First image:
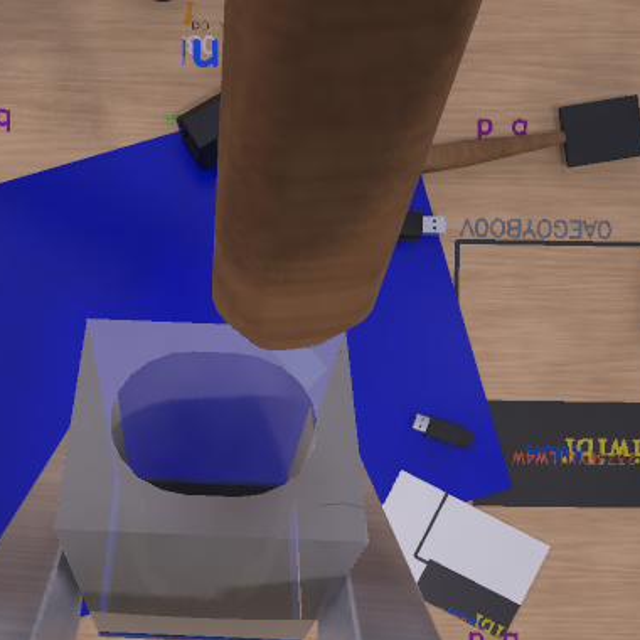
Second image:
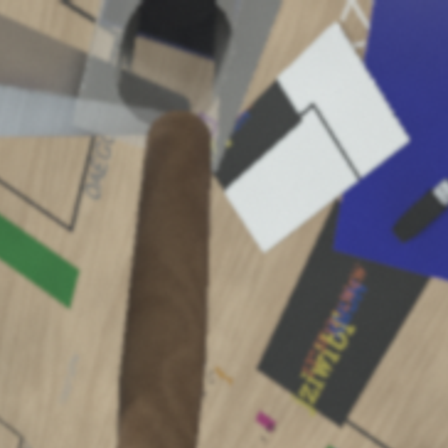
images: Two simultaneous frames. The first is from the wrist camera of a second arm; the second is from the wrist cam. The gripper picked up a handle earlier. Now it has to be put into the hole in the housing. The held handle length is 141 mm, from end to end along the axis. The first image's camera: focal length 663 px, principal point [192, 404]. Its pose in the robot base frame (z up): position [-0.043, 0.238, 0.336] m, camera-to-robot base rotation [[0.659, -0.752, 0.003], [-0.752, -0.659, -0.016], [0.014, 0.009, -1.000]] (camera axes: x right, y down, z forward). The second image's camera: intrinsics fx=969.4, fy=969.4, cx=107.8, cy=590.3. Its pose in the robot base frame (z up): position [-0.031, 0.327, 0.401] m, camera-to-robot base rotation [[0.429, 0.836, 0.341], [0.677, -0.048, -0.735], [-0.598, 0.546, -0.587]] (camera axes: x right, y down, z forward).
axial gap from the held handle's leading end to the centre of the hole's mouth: 11 mm
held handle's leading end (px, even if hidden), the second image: [177, 142]
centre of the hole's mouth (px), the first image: [213, 419]
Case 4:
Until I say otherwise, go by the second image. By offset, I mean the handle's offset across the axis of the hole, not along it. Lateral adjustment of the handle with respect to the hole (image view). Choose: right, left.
Left
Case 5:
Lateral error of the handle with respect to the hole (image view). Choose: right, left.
Right
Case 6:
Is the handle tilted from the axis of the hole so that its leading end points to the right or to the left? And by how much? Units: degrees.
0°
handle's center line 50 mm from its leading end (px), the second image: [162, 367]
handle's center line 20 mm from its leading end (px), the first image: [330, 102]
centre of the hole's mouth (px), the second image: [173, 61]
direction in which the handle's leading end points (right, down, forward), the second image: [0.08, -0.78, 0.62]
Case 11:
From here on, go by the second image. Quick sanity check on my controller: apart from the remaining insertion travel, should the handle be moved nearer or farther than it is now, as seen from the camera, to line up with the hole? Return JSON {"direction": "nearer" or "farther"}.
{"direction": "nearer"}
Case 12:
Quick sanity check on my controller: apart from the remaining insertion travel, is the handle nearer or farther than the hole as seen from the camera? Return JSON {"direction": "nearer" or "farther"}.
{"direction": "farther"}
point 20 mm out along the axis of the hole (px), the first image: [226, 271]
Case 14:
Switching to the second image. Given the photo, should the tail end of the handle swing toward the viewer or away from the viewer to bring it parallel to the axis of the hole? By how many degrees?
away, 1°
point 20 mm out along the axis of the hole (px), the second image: [166, 130]
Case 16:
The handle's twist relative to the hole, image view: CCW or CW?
CCW
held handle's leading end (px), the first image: [287, 323]
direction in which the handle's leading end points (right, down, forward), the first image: [0.00, 0.54, 0.84]
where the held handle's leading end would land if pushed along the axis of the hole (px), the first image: [271, 394]
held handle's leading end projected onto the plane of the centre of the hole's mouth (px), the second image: [181, 105]
